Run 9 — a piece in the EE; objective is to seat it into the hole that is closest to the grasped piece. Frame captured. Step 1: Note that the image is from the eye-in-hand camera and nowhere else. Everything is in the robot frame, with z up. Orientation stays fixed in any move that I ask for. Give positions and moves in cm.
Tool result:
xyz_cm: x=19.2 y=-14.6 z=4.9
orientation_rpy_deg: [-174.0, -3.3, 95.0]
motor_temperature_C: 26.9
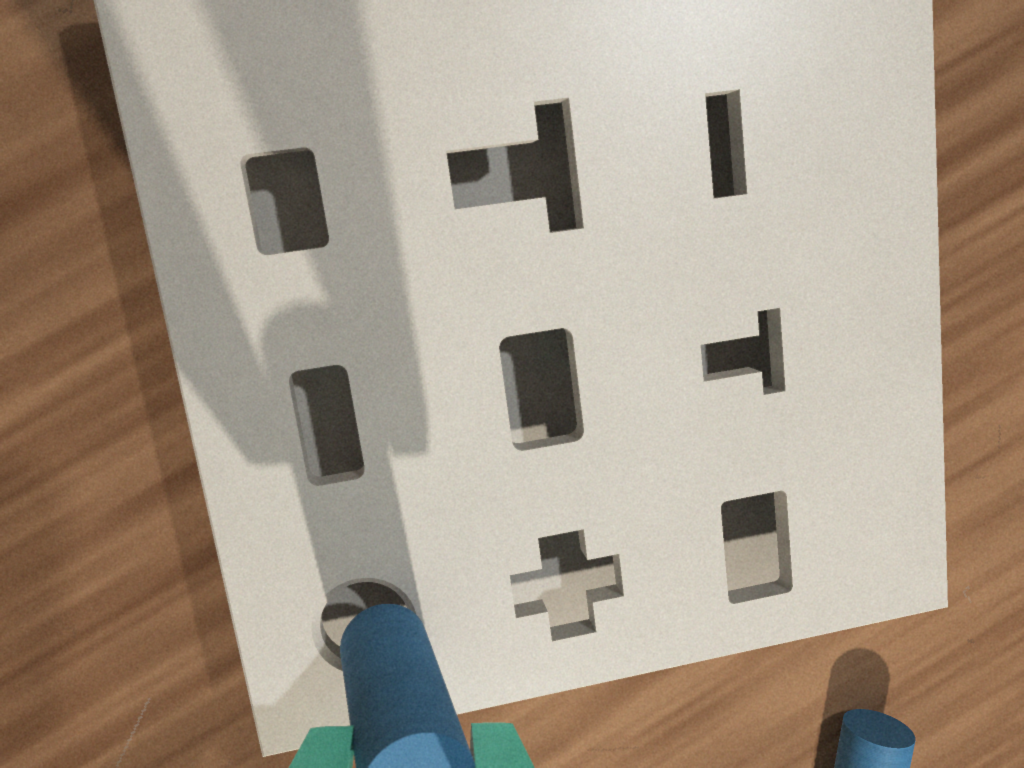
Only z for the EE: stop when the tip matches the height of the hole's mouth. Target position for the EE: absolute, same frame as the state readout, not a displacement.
x=19.2 y=-14.6 z=4.8
